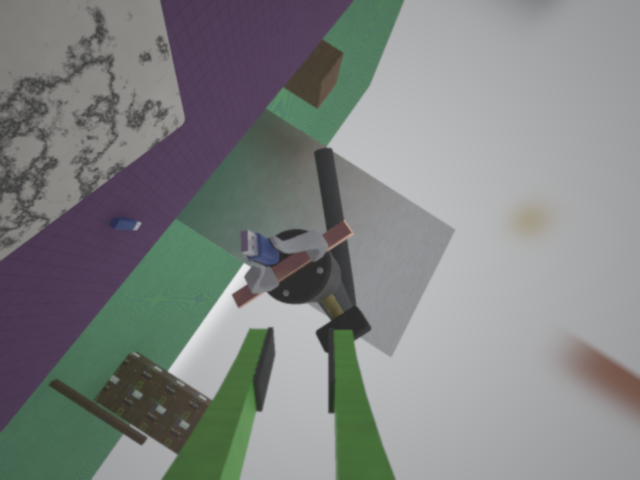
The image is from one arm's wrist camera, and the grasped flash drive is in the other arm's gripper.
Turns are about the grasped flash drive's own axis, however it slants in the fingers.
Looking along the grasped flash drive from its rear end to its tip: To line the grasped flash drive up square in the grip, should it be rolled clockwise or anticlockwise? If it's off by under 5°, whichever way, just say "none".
clockwise

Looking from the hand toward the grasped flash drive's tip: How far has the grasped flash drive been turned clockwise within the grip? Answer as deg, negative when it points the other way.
-26

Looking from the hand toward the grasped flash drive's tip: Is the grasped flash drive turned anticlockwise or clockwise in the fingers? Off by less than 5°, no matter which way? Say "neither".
anticlockwise
